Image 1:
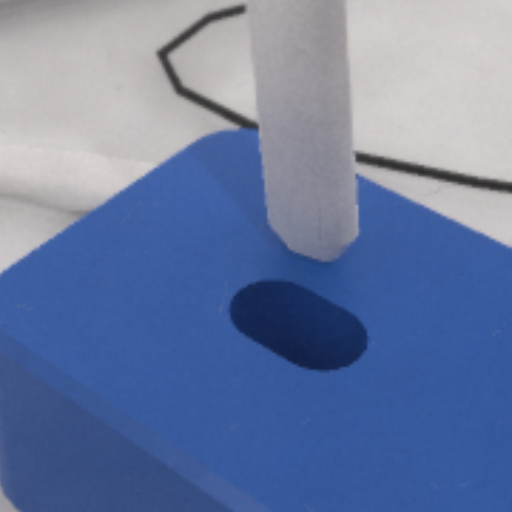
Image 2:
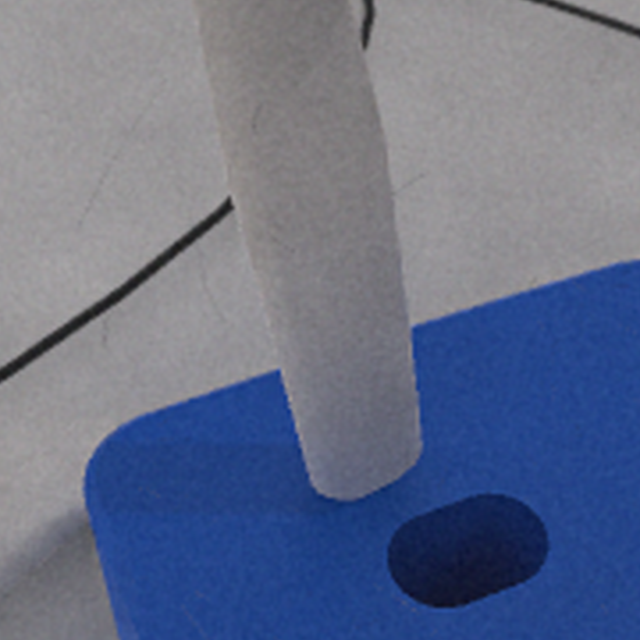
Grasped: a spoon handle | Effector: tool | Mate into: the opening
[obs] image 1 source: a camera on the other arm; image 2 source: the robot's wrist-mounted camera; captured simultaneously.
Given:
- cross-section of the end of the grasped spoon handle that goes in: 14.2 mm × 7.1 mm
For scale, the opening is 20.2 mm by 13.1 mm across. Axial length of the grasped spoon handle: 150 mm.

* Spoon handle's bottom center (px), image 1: [314, 248]
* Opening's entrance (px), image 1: [297, 323]
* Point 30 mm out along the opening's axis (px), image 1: [313, 143]
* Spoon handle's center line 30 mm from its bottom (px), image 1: [299, 62]
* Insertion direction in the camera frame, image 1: [-0.01, 0.78, 0.63]
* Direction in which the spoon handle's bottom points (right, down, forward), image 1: [0.12, 0.84, 0.53]
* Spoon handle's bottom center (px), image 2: [369, 476]
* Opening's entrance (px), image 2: [469, 549]
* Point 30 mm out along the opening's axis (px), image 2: [508, 390]
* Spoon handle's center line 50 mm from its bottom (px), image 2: [313, 190]
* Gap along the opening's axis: 0.9 mm
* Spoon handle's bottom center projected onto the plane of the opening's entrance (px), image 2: [368, 480]
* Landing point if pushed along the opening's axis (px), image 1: [314, 253]

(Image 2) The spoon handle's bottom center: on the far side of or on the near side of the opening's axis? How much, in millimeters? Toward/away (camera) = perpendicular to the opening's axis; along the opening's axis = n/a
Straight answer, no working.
Far side, 7.0 mm

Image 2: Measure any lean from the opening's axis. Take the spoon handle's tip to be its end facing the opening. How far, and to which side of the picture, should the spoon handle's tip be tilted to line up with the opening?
7.8° to the left

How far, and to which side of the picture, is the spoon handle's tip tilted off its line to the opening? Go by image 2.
7.8° to the right

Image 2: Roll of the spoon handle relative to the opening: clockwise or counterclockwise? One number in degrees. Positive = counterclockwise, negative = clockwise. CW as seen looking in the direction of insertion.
1.0

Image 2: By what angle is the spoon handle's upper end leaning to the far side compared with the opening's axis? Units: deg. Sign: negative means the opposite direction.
-5.8

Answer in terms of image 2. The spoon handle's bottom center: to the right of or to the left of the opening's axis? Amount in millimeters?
Left, 13.3 mm

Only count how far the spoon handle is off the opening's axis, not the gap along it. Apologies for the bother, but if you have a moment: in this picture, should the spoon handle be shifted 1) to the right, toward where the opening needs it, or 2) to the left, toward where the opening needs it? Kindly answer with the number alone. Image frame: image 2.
1

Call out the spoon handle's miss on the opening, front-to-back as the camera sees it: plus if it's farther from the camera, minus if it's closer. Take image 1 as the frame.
+15.0 mm

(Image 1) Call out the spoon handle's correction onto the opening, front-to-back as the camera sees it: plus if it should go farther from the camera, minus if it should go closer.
-15.0 mm
